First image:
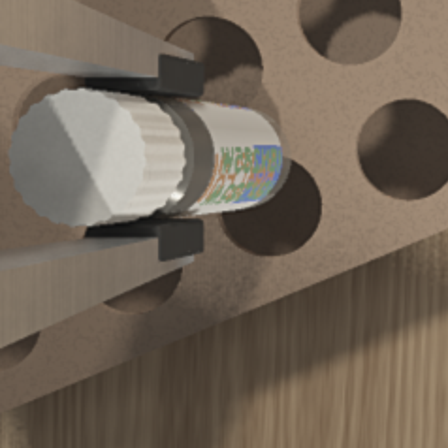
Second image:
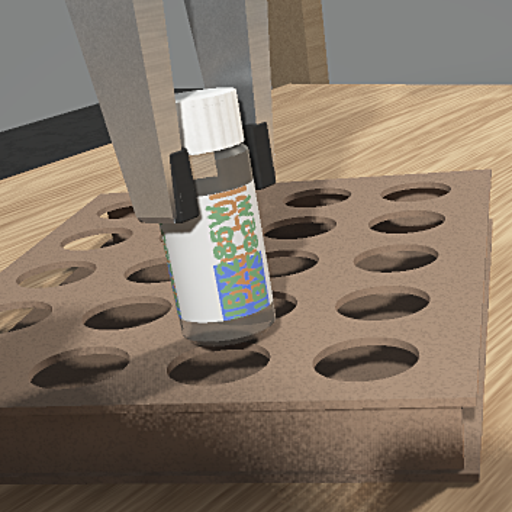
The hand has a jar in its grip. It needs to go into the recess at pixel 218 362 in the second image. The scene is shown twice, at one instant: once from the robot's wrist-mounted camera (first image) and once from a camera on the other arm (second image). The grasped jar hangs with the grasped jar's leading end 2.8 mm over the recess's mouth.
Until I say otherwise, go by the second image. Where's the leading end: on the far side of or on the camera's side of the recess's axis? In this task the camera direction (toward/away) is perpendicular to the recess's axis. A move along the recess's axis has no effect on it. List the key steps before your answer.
The second image: leading end at (230, 331), recess at (218, 362)
The first image: leading end at (244, 157), recess at (269, 206)
Let g be the gap along the axis, d the offset away from the second image's camera, and s the offset to the right in the second image
s ≈ 4.2 mm
In the second image it looks 7.5 mm out along the axis: 0.92 g + 0.39 d = 7.5
In the first image it looks -13.3 mm across the axis (down is positive): -0.9 d - 0.44 s = -13.3
Solving: g = 2.8 mm, d = 12.7 mm
Answer: Far side
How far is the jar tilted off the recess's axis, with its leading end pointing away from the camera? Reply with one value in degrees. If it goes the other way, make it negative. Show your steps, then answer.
If it were straight, the jar would be seen about 68° from end-on
It's seen about 72° from end-on
Its back end leans 72 - 68 = 4° away from the camera, so its leading end points towards the camera
Answer: -4
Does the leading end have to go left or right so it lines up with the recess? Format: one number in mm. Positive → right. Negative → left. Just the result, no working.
-4.2
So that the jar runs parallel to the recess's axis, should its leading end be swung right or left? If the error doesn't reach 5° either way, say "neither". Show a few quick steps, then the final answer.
Leading end at (230, 331)
50 mm back along its center line: (194, 138)
If it were straight, that would be at (199, 139)
The difference has a component of 5.0 px left
At about 4.15 px/mm, that's 5.0 / 4.15 = 1.2 mm
Its back end leans asin(1.2 / 50) = 1° that way, so its leading end points right
Answer: neither
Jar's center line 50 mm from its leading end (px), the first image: (114, 157)
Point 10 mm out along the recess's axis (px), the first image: (253, 209)
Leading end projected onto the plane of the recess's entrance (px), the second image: (231, 341)
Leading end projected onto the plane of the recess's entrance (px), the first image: (249, 157)
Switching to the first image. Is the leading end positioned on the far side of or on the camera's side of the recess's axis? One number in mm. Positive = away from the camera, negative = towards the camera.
+2.9
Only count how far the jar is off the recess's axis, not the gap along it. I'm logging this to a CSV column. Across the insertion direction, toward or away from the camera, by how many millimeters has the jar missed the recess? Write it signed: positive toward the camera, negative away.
-2.9
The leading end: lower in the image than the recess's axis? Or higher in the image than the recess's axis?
Higher
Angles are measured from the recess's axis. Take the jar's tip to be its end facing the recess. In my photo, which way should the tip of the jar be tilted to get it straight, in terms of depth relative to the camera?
Away from the camera
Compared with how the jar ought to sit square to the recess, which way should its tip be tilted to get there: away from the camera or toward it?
Away from the camera
